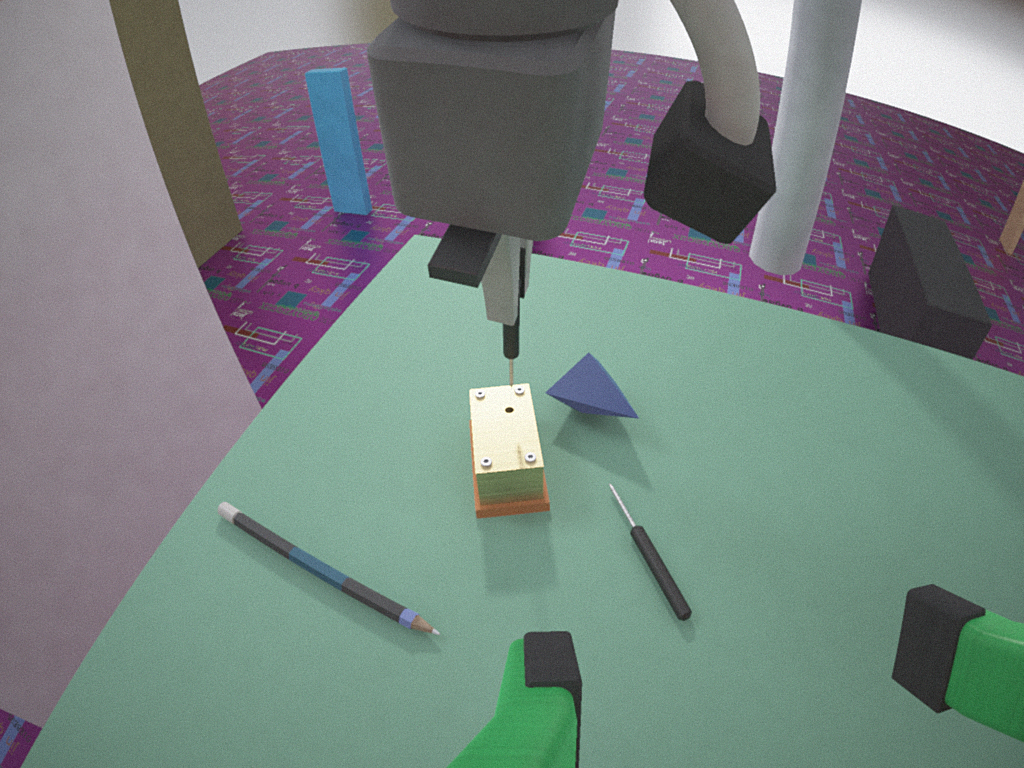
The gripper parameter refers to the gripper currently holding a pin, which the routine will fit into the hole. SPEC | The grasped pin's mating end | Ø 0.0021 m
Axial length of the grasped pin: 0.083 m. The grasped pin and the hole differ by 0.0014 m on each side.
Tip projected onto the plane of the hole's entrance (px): (513, 411)
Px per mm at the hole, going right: 1.9
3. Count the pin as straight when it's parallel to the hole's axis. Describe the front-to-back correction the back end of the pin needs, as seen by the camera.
Leaning away from the camera
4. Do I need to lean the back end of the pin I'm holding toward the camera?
No.
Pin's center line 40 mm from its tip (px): (511, 340)
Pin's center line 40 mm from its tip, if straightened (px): (507, 322)
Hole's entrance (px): (509, 410)
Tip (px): (511, 387)
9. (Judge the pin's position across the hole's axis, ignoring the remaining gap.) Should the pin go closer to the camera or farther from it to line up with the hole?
Farther
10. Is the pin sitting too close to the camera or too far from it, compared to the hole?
Too close
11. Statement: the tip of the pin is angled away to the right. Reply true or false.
false
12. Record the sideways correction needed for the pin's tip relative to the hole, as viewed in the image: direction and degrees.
Right, 2°
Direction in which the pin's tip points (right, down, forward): [0.00, 0.52, 0.85]
